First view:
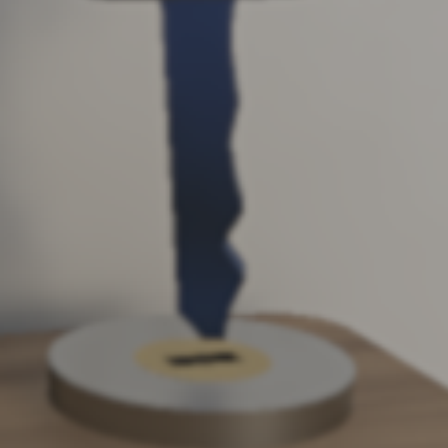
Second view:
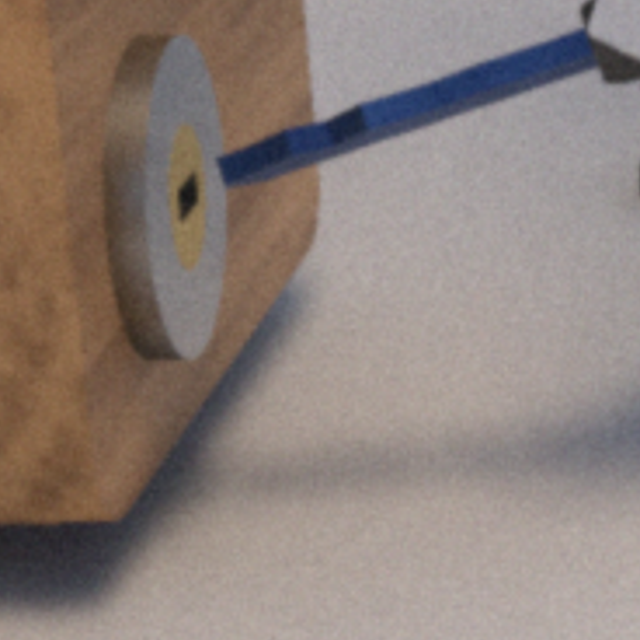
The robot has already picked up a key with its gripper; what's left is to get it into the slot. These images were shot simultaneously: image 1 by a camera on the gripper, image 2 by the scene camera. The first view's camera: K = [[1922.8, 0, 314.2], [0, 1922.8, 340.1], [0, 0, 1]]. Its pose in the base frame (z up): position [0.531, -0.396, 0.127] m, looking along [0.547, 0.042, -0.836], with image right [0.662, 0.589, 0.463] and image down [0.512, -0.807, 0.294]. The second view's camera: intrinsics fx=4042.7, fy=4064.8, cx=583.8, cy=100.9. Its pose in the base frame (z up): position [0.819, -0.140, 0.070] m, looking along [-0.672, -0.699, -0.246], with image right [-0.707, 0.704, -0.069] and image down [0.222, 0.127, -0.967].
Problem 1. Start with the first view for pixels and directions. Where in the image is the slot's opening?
[202, 359]
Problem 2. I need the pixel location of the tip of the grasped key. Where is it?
[214, 332]
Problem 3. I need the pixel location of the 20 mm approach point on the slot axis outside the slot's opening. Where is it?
[215, 135]
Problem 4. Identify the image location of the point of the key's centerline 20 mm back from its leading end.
[205, 130]
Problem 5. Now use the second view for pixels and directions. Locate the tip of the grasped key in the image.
[221, 173]
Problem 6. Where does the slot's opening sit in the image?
[187, 196]
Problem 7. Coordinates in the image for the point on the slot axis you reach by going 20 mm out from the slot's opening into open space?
[423, 189]
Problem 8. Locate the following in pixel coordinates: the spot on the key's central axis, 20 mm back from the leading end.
[449, 95]
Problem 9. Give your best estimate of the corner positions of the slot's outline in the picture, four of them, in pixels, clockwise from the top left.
[195, 168], [198, 202], [179, 225], [176, 191]
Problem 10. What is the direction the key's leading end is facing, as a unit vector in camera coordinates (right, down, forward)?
[-0.95, 0.32, 0.01]
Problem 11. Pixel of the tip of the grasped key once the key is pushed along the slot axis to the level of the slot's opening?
[185, 174]
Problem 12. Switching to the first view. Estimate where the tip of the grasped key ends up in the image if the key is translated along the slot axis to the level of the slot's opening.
[212, 366]
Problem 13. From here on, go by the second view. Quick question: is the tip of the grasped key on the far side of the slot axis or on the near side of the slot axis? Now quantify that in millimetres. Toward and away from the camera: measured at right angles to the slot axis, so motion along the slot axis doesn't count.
0.5 mm to the near side
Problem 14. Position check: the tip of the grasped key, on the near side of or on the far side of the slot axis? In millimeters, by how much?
0.5 mm to the near side
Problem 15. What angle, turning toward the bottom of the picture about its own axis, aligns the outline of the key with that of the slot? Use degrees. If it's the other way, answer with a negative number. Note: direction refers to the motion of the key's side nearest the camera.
+25
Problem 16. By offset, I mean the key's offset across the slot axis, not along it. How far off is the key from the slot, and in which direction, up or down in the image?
1.8 mm up
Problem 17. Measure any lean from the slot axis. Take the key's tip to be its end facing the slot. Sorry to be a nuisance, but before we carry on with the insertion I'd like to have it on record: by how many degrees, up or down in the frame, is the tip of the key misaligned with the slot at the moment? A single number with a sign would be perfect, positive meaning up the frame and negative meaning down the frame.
-17°
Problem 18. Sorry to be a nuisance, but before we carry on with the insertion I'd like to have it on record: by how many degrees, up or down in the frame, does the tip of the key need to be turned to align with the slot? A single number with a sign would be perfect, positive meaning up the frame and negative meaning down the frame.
+17°
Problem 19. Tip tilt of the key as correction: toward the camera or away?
As correction, the tip should be tilted 8° away from the camera.
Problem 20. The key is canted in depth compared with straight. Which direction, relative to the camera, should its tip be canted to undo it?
Away from the camera
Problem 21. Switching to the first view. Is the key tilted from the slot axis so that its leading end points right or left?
Right
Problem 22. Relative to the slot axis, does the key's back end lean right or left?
Left
